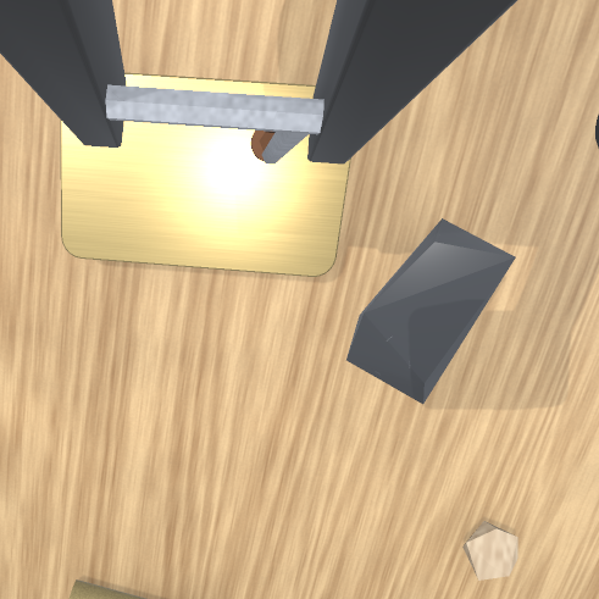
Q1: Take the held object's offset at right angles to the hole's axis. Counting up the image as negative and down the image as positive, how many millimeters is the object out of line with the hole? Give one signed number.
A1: +3.2 mm
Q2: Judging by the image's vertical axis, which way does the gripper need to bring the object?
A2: Up
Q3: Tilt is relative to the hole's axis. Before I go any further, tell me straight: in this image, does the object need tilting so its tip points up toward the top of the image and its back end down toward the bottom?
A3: Yes
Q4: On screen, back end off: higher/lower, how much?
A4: Higher, 3°
